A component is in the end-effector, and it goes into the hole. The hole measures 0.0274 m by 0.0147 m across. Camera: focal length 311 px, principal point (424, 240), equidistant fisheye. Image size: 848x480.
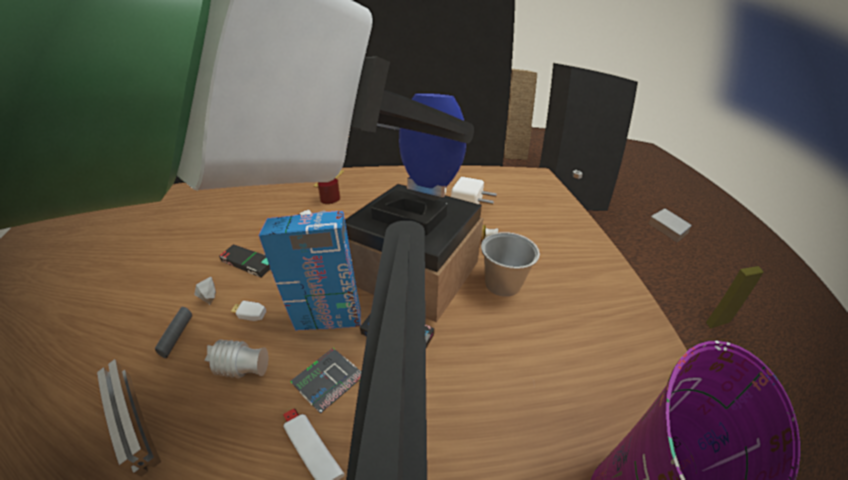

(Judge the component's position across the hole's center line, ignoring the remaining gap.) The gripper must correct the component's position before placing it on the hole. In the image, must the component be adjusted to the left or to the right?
To the left
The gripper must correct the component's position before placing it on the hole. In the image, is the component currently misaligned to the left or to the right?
To the right
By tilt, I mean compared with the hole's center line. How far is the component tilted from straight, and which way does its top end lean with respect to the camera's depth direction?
4.0 degrees, top end away from the camera
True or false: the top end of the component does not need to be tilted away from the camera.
True
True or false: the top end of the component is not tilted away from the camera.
False
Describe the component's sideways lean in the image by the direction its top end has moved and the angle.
Right, 2.3°
